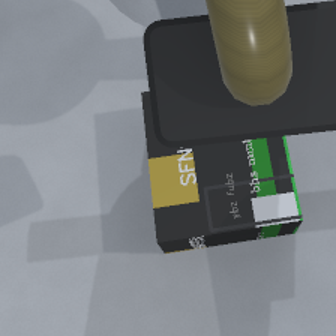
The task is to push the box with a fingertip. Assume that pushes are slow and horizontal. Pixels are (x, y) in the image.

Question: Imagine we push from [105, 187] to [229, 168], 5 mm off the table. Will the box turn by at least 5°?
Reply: No

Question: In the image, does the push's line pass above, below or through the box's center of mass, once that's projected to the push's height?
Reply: Through it

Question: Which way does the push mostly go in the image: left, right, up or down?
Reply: right
